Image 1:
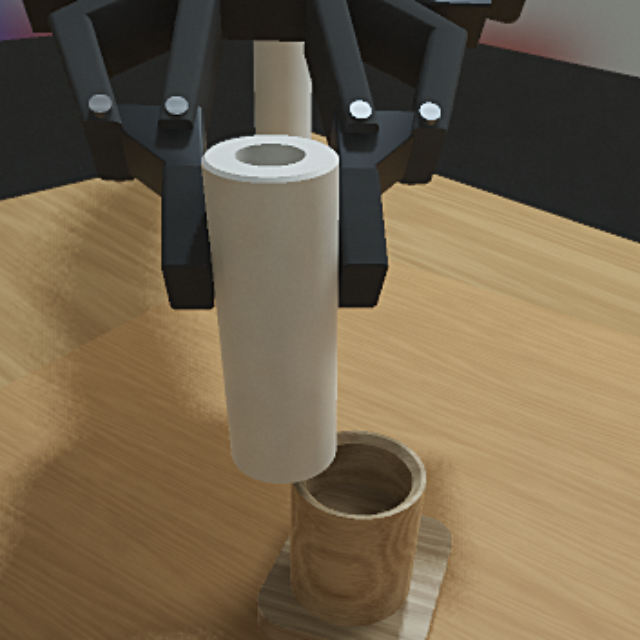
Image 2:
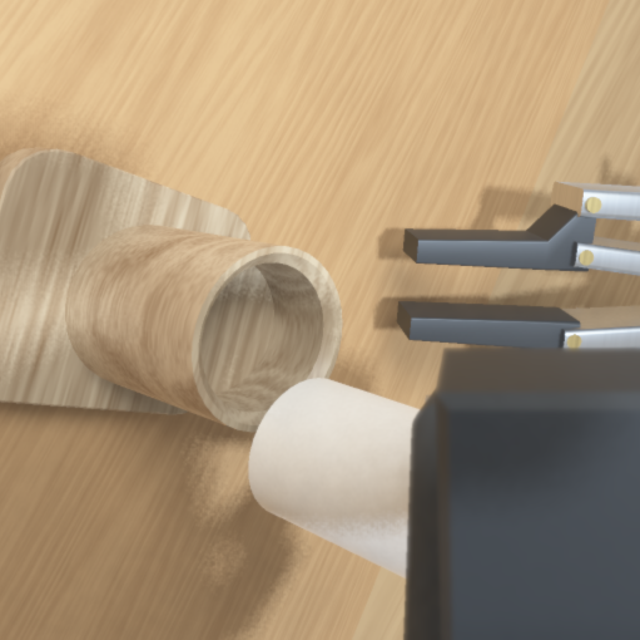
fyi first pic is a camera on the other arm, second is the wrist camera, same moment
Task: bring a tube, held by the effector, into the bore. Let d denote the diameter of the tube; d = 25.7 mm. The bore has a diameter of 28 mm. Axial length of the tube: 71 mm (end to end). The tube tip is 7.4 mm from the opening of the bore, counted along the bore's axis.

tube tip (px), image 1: (283, 448)
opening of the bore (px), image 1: (358, 471)
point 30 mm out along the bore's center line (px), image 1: (366, 371)
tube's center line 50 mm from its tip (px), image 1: (275, 258)
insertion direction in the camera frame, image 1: [-0.05, 0.79, 0.61]
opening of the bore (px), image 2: (274, 339)
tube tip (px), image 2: (305, 446)
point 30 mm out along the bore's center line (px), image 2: (399, 372)
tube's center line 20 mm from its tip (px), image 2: (388, 479)
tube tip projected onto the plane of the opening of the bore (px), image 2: (278, 436)
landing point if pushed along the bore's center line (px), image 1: (284, 471)
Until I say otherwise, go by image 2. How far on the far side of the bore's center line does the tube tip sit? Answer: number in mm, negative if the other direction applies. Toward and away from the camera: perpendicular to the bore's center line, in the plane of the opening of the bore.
9.1
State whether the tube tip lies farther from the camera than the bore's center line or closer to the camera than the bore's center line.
farther
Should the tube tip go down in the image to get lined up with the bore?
no
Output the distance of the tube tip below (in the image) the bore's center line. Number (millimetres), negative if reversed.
16.6
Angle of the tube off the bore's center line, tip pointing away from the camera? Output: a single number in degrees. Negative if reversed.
-1
